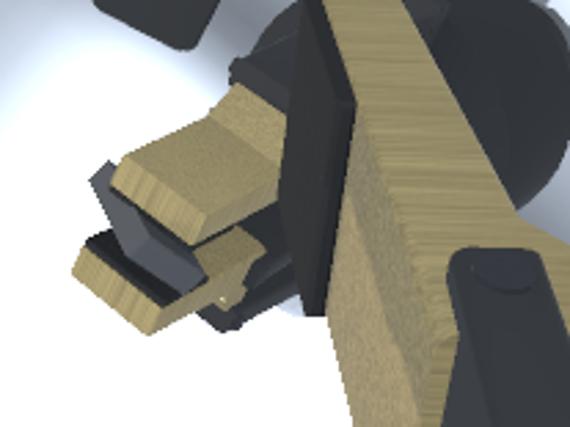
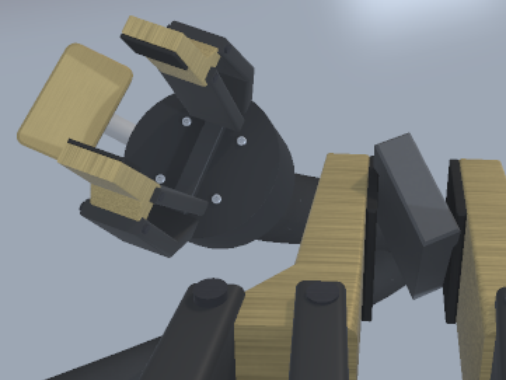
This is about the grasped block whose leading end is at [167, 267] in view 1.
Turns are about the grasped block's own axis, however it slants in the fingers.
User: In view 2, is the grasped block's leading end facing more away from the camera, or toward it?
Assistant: Away
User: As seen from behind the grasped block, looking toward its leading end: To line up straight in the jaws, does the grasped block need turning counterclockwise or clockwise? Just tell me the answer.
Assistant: Clockwise
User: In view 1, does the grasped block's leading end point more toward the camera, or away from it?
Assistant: Toward
